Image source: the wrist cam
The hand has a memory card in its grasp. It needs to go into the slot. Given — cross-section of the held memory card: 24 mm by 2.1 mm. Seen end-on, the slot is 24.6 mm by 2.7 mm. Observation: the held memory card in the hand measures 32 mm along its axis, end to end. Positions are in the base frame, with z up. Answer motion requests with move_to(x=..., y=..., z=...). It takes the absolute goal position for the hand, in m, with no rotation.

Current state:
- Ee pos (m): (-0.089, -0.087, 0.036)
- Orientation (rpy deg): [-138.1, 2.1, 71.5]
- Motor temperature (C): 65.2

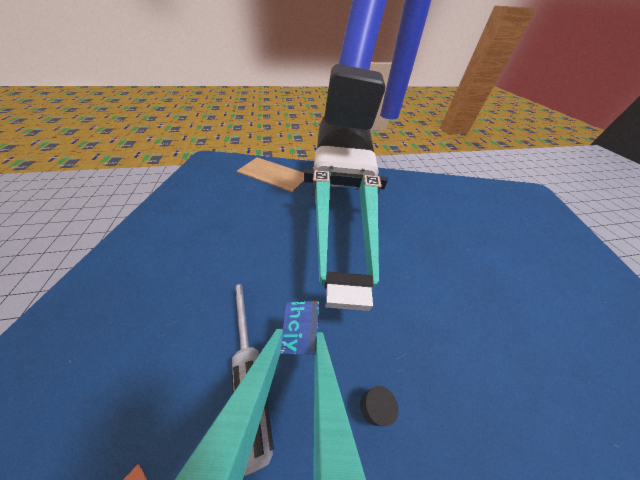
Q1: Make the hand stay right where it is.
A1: move_to(x=-0.089, y=-0.087, z=0.036)
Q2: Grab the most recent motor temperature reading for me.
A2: 65.2 C
